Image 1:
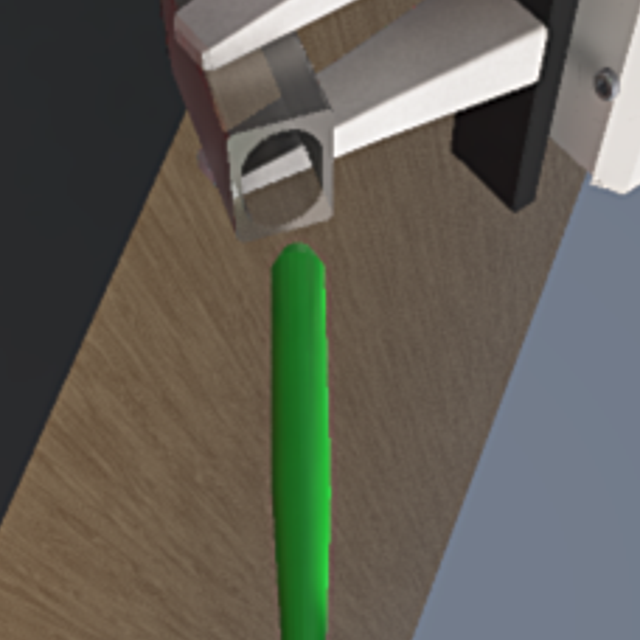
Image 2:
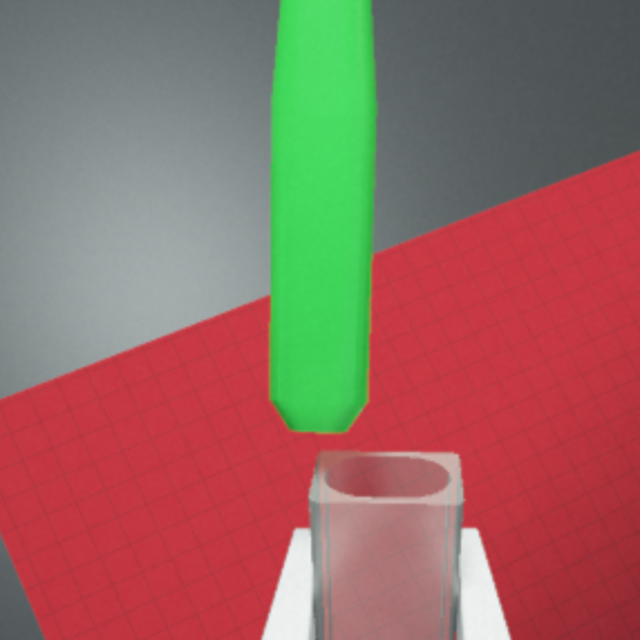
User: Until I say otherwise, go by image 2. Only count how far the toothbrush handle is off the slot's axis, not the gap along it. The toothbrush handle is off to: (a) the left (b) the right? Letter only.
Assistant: a
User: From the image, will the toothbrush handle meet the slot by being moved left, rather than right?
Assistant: No
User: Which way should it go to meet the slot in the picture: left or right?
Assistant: Right
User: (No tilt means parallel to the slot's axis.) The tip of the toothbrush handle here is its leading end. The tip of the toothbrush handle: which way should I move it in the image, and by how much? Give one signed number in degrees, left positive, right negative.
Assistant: -2°
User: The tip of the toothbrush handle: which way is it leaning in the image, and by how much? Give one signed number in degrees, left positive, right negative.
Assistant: 2°
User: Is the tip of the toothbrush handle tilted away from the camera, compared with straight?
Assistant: No
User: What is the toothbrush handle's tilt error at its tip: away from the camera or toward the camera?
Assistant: The tip is off by 17° toward the camera.
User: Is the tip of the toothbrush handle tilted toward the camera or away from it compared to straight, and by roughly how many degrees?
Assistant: Toward the camera, 17°
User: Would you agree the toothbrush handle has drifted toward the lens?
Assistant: No
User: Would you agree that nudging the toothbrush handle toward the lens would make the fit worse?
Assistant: No
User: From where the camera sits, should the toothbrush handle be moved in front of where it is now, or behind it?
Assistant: in front
